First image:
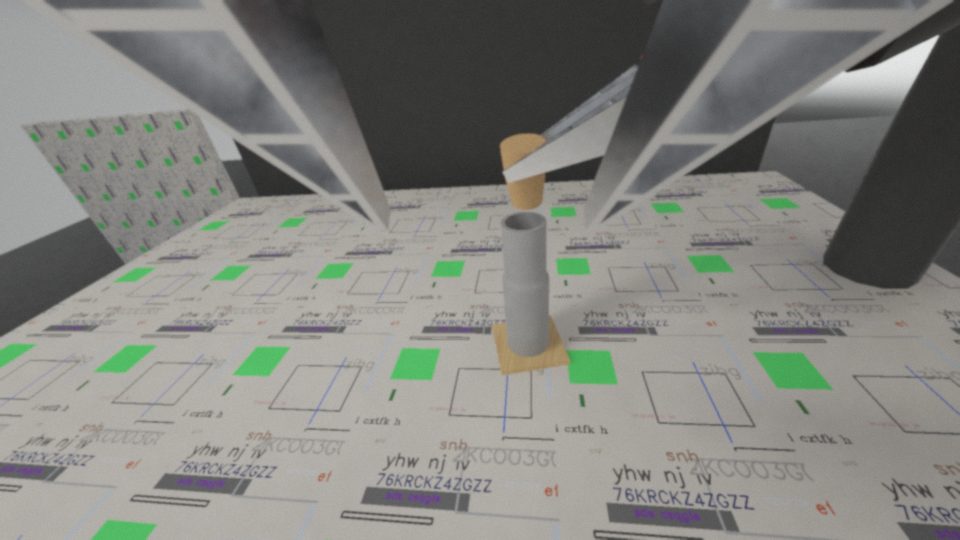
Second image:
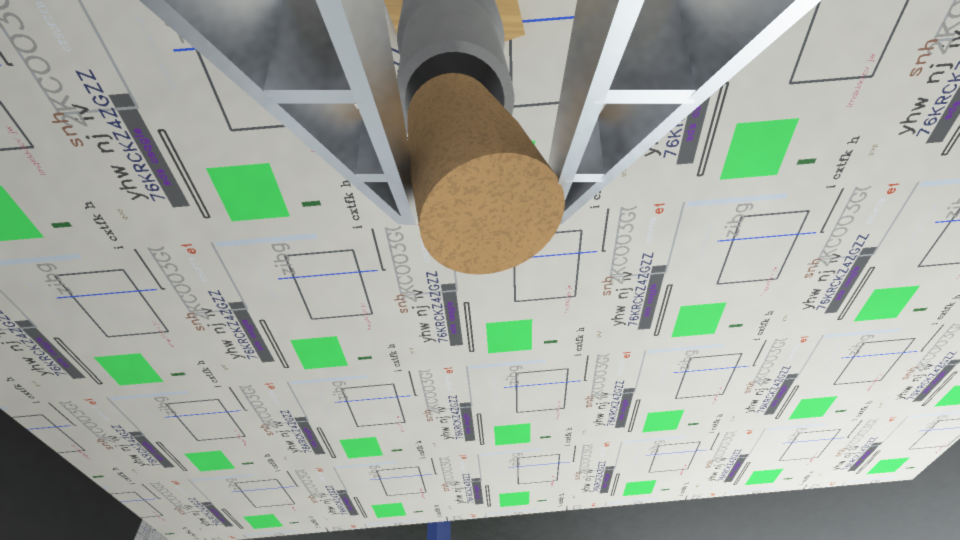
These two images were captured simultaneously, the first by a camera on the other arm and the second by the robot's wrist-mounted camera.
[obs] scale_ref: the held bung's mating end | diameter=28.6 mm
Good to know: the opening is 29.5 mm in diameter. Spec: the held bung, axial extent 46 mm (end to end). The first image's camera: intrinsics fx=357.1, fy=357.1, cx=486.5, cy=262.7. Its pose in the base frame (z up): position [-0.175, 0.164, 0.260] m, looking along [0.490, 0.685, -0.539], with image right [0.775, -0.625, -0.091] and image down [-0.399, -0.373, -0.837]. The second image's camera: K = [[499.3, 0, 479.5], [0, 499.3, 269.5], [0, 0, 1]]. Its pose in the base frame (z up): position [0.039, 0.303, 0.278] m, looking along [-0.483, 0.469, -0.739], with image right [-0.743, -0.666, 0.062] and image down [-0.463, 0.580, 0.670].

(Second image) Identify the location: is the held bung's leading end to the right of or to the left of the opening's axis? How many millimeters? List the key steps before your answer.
Tip at (451, 116), opening at (454, 103)
Gap along the axis ≈ 16.1 mm
Pushed straight in, it lands at (450, 92)
Its miss has a component of 4.3 px to the left
Scale that way ≈ 3.41 px/mm
Offset = 4.3 / 3.41 = 1.3 mm
=> 1.3 mm left

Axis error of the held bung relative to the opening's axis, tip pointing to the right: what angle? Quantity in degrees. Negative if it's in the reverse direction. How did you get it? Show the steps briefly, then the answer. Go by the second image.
Tip at (451, 116)
30 mm back along its center line: (476, 177)
If it were straight, that would be at (453, 176)
The difference has a component of 22.5 px to the right
At about 4.46 px/mm, that's 22.5 / 4.46 = 5.0 mm
Its rear end leans asin(5.0 / 30) = 10° that way, so its tip points to the left
=> -10

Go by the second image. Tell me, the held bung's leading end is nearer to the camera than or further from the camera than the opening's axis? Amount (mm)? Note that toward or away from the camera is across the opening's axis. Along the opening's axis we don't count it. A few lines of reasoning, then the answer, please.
The second image: tip at (451, 116), opening at (454, 103)
The first image: tip at (527, 201), opening at (523, 221)
Let g be the gap along the axis, d the offset away from the second image's camera, and s the offset to the right in the second image
s ≈ -1.2 mm
In the second image it looks 3.4 mm out along the axis: 0.4 g + 0.92 d + 0.01 s = 3.4
In the first image it looks 14.8 mm out along the axis: 0.9 g + 0.04 d - 0.44 s = 14.8
Solving: g = 16.0 mm, d = -3.2 mm
=> 3.2 mm nearer

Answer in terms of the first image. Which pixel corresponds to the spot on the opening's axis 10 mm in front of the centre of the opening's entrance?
(522, 209)

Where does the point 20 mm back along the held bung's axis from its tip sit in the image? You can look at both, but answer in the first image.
(525, 177)

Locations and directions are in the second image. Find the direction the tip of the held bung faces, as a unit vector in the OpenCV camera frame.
[-0.23, -0.67, 0.71]

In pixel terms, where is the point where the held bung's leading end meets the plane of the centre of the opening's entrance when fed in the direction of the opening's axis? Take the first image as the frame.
(527, 220)

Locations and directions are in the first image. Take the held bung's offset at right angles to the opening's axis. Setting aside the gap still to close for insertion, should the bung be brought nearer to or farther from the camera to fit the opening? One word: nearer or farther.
nearer

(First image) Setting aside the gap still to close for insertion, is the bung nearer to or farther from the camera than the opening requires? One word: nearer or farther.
farther
